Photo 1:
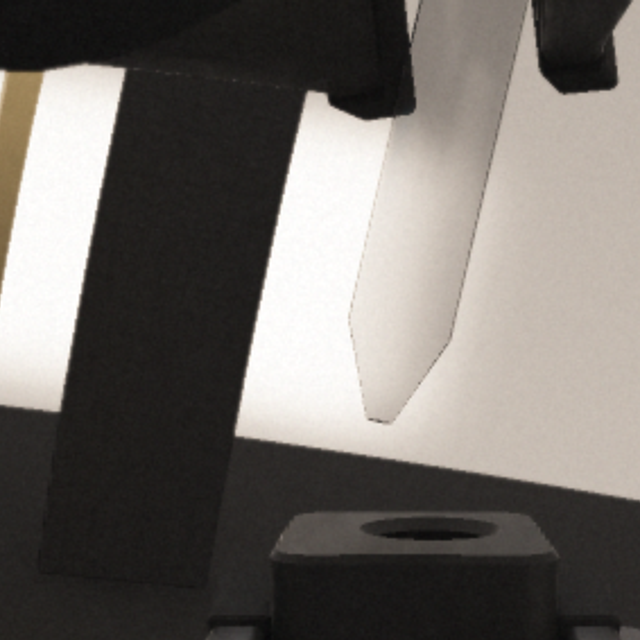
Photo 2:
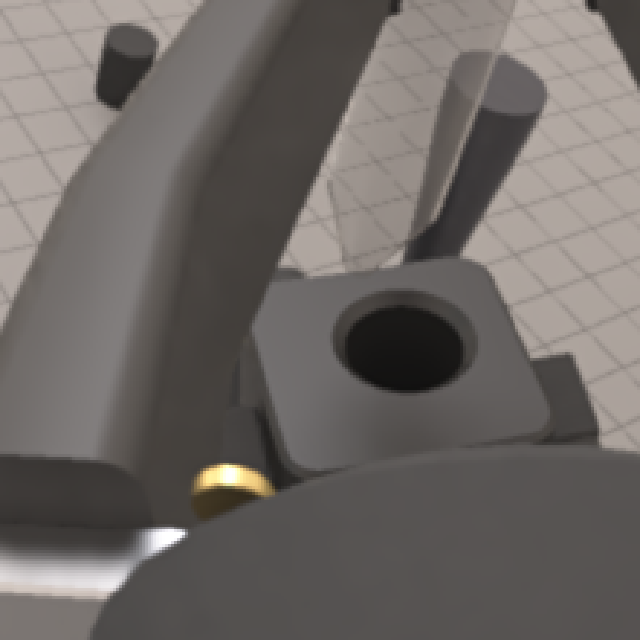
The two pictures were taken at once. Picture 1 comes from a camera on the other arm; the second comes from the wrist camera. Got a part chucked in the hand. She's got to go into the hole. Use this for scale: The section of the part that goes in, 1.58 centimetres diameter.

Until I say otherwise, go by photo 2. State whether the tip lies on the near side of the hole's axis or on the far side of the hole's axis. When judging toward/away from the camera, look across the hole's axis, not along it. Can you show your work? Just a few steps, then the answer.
Photo 2: tip at (357, 268), hole at (405, 339)
Photo 1: tip at (378, 421), hole at (430, 527)
Let g be the gap along the axis, d the offset away from photo 2's camera, and s the offset to the right in photo 2
s ≈ -7.5 mm
In photo 2 it looks 9.5 mm out along the axis: 0.69 g + 0.72 d + 0.02 s = 9.5
In photo 1 it looks 16.1 mm out along the axis: 0.99 g + 0.16 d - 0.05 s = 16.1
Solving: g = 16.2 mm, d = -2.2 mm
Final answer: near side
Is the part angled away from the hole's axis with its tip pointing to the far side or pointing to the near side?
near side
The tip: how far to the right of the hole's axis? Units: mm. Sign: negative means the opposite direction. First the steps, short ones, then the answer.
Tip at (357, 268), hole at (405, 339)
Gap along the axis ≈ 16.3 mm
Pushed straight in, it lands at (353, 347)
Its miss has a component of 50.7 px left
Scale that way ≈ 6.75 px/mm
Offset = 50.7 / 6.75 = 7.5 mm
Final answer: -7.5
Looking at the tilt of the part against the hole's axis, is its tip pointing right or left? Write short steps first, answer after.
Tip at (357, 268)
30 mm back along its center line: (415, 102)
If it were straight, that would be at (365, 99)
The difference has a component of 49.2 px right
At about 7.71 px/mm, that's 49.2 / 7.71 = 6.4 mm
Its rear end leans asin(6.4 / 30) = 12° that way, so its tip points left
Final answer: left
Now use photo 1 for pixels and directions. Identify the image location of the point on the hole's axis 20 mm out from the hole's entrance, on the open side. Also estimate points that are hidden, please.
(431, 397)
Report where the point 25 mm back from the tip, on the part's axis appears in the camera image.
(414, 259)
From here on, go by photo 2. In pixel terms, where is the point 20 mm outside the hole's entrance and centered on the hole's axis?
(412, 241)
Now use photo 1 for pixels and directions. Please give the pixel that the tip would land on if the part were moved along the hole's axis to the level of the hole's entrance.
(379, 527)
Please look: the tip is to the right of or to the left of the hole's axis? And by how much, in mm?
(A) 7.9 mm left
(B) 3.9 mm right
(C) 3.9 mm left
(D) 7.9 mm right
A
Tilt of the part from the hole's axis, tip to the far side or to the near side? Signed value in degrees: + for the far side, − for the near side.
1
